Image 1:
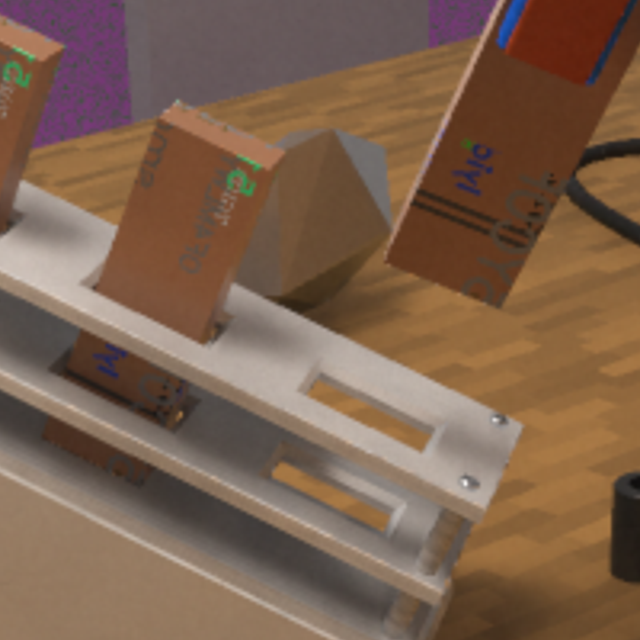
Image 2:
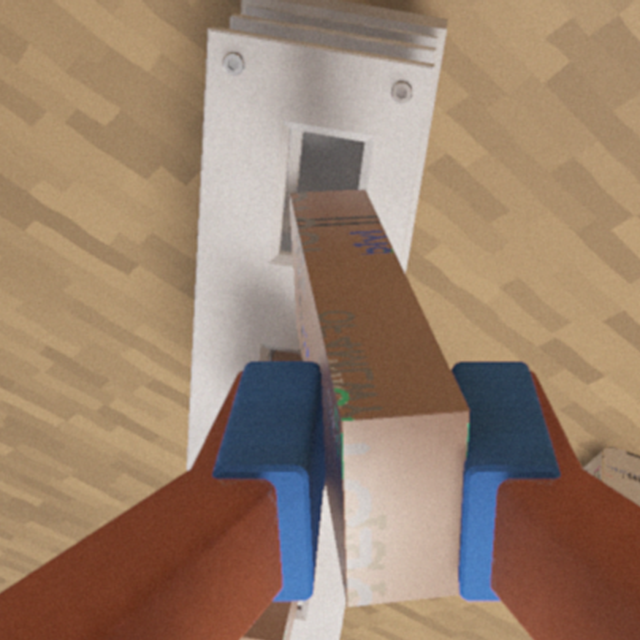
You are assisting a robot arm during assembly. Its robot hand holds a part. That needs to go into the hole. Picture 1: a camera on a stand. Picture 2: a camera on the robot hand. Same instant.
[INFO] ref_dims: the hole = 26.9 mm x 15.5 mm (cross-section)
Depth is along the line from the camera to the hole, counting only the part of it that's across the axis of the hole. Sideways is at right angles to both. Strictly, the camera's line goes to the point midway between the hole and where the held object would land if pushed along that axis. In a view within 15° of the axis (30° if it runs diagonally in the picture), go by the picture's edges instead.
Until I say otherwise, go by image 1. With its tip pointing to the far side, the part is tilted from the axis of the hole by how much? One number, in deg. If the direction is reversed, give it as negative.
13

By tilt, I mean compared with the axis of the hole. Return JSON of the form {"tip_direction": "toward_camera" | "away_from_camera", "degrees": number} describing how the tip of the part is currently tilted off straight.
{"tip_direction": "away_from_camera", "degrees": 13}

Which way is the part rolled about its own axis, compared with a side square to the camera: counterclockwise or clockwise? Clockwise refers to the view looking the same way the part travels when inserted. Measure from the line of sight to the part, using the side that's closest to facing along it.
Counterclockwise

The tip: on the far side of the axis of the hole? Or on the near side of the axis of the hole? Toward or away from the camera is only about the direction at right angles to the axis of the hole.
Near side

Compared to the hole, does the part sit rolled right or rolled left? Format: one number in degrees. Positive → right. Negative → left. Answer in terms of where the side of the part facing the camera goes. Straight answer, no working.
9

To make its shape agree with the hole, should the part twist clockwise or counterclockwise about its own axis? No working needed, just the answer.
Clockwise
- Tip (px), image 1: [446, 267]
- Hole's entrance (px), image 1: [373, 406]
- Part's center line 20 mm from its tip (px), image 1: [487, 184]
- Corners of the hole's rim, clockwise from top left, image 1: [324, 364], [439, 421], [424, 449], [305, 391]
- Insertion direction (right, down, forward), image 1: [-0.32, 0.74, 0.59]
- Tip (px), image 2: [329, 259]
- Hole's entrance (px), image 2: [319, 202]
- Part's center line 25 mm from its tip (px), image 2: [347, 317]
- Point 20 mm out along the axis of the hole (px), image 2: [306, 232]
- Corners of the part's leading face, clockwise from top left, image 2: [289, 192], [365, 189], [367, 320], [296, 325]
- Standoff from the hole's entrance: 35.9 mm
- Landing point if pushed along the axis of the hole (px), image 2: [349, 200]
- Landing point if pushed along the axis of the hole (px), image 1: [373, 421]

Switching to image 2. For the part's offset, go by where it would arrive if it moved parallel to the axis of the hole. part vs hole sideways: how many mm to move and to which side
5.7 mm, left

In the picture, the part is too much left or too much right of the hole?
Too much right
